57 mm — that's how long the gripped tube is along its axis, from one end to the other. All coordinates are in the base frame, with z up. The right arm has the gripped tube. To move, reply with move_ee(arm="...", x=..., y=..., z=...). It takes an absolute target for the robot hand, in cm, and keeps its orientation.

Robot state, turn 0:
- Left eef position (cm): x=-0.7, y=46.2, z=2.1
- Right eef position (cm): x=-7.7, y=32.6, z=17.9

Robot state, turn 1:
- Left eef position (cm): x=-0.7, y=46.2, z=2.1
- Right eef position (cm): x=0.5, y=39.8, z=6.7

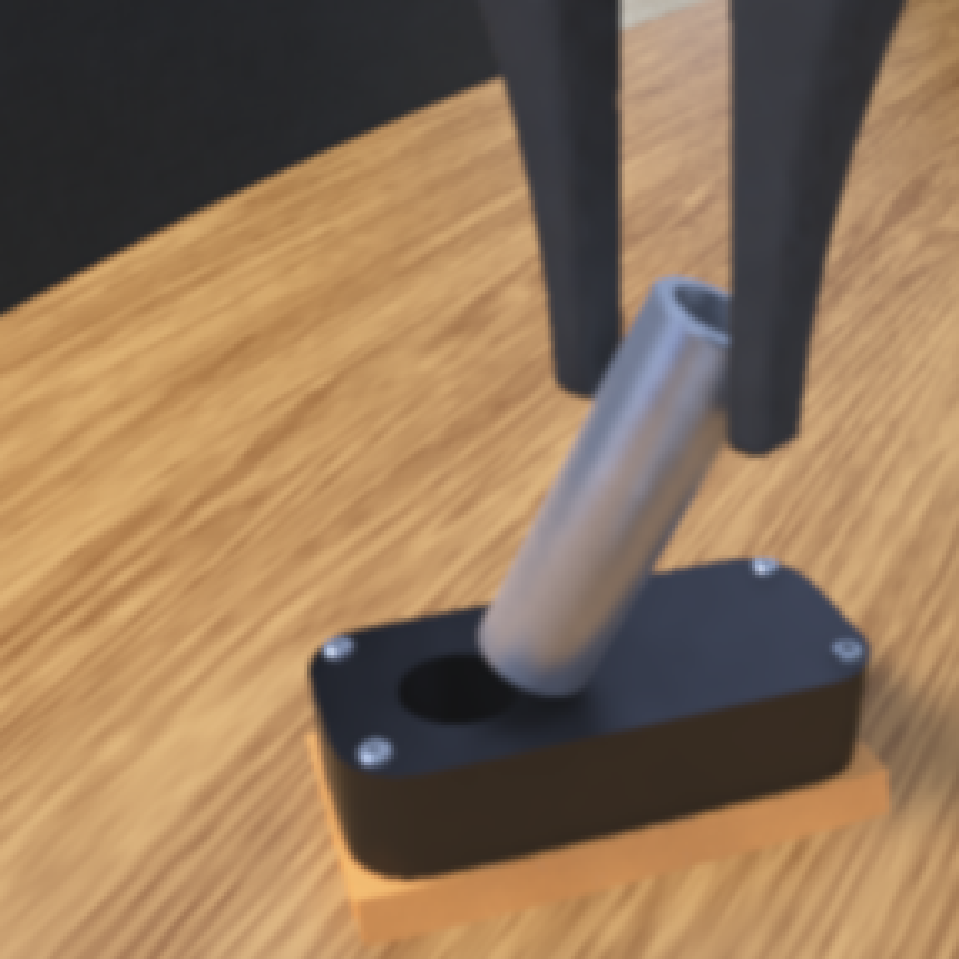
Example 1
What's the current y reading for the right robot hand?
39.8 cm
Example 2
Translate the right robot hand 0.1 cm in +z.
move_ee(arm="right", x=0.5, y=39.8, z=6.8)
